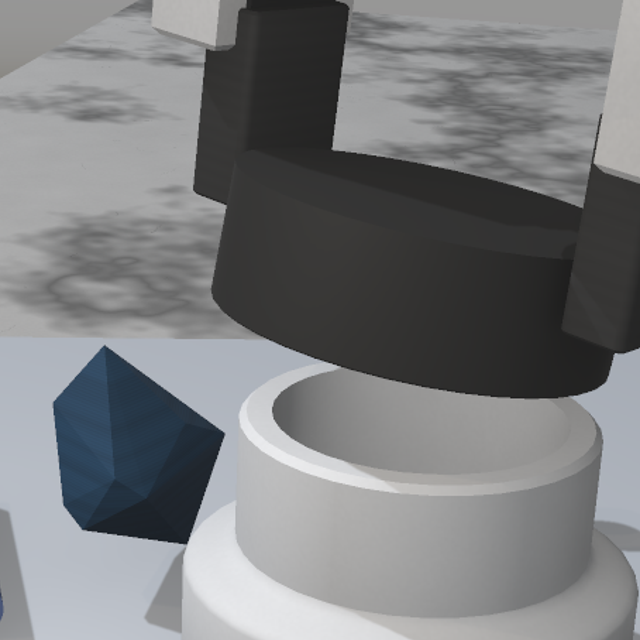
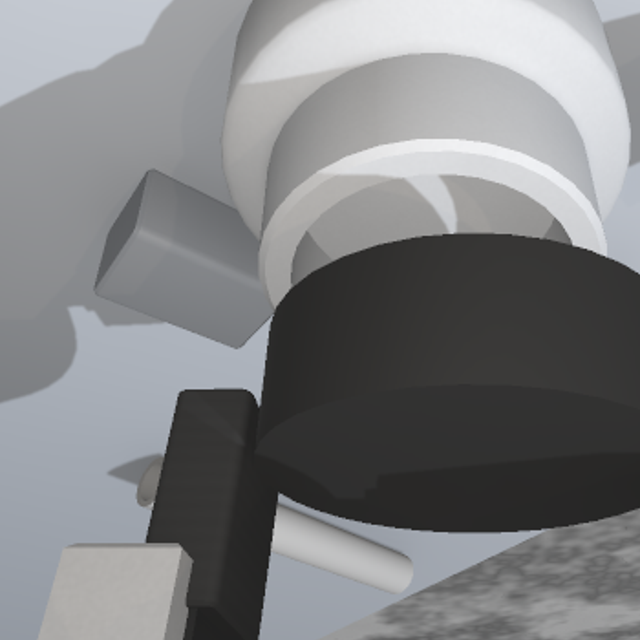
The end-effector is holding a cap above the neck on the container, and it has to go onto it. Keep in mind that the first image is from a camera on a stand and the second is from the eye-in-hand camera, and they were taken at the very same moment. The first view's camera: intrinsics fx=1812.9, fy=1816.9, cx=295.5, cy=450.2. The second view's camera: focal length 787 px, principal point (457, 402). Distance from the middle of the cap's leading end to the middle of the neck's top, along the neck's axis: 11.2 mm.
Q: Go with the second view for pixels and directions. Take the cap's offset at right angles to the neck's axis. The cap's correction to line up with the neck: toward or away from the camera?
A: Toward
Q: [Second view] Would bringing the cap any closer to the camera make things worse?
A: No
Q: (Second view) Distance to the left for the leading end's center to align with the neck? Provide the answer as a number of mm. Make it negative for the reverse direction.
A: +4.9
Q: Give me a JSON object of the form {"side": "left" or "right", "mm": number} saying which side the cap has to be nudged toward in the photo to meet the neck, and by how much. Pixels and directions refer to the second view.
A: {"side": "left", "mm": 4.9}
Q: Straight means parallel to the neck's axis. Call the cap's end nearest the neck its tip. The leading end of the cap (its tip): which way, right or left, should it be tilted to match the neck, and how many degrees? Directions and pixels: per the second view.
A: Left, 4.2°
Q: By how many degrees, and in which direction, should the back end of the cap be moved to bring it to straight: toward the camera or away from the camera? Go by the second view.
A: 8.5°, toward the camera
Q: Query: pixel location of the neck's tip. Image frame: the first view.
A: (420, 415)
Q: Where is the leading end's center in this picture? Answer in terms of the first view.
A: (409, 329)
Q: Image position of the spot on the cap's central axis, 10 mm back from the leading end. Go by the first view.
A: (424, 262)
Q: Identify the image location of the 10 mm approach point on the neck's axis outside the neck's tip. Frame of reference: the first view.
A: (425, 349)
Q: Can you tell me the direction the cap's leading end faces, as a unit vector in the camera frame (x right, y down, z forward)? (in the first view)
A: [-0.19, 0.93, 0.31]
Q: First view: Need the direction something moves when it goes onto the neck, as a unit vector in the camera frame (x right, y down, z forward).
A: [-0.04, 0.92, 0.38]
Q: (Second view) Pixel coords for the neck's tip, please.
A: (435, 285)
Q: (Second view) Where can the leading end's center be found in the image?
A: (473, 352)
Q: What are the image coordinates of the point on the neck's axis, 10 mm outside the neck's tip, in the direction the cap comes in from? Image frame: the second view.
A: (438, 338)
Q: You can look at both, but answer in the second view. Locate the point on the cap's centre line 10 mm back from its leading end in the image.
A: (473, 415)
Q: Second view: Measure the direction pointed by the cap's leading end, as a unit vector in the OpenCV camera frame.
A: [0.01, -0.91, 0.41]
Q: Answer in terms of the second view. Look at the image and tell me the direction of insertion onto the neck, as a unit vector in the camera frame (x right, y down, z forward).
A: [-0.06, -0.84, 0.55]
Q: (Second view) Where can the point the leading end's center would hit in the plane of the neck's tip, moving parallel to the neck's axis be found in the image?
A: (468, 294)
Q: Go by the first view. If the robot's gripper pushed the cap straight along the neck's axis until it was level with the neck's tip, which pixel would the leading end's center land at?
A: (404, 402)
